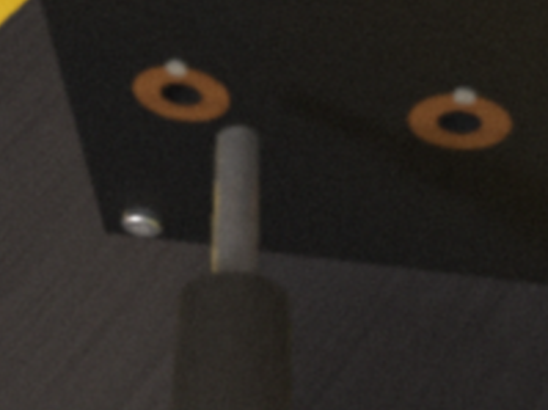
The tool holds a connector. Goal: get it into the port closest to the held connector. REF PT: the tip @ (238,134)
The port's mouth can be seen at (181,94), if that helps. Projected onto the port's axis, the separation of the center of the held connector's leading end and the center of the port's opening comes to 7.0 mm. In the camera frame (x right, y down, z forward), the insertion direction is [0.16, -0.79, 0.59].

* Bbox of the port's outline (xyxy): [159, 81, 203, 106]
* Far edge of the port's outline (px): (179,105)
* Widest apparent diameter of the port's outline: 44 px
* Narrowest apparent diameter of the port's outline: 23 px
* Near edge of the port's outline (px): (183,82)
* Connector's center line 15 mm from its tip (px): (234,271)
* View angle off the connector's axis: 52°
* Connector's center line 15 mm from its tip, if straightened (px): (214,280)
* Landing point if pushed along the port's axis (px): (248,73)
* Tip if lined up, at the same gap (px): (169,153)

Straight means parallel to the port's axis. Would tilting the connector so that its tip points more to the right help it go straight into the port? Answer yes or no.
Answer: yes

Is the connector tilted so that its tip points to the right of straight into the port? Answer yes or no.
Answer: no

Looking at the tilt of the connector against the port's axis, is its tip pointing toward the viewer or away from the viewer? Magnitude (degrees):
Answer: 8° away

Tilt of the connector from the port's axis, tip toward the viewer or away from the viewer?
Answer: Away

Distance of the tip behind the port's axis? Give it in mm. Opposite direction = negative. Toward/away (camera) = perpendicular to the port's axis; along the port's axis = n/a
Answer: -6.1

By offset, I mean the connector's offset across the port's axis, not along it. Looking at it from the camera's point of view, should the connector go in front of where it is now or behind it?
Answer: behind
